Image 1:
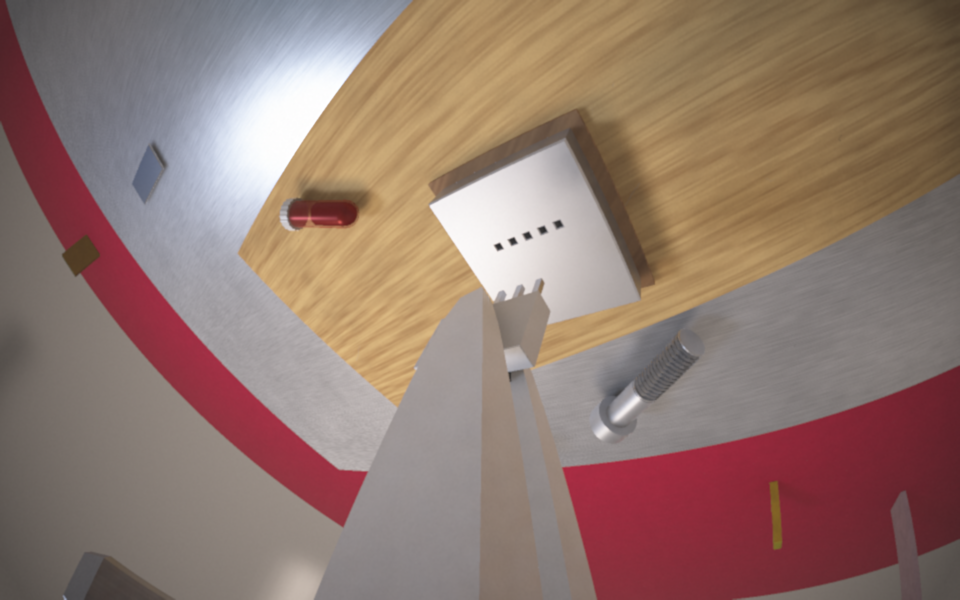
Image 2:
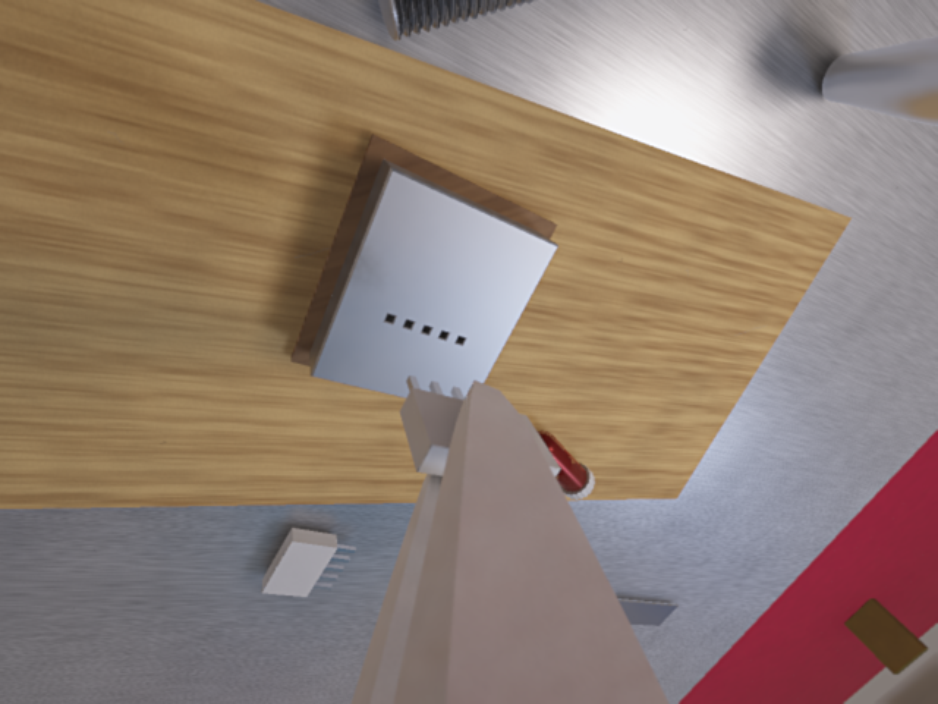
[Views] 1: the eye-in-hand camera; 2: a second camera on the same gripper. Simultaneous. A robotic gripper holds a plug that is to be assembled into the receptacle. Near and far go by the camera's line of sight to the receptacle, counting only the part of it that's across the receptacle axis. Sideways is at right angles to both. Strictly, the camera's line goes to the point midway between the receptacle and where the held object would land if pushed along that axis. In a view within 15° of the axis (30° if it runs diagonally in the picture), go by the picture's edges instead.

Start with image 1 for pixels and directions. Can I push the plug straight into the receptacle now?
Yes. It's lined up and straight, so slide it straight in.
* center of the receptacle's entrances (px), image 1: [527, 236]
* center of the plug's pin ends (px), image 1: [502, 293]
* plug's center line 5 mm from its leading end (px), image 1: [499, 301]
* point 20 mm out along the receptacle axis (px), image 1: [517, 259]
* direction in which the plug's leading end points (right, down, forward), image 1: [0.31, -0.61, 0.73]
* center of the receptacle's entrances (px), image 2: [426, 330]
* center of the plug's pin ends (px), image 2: [454, 389]
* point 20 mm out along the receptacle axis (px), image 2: [438, 354]
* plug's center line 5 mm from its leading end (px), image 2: [459, 398]
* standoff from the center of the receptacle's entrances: 4.38 cm
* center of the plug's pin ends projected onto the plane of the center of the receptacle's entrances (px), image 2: [426, 330]
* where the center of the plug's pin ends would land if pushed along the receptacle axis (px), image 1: [527, 235]
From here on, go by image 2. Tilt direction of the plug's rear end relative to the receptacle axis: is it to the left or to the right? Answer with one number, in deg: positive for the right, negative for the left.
0
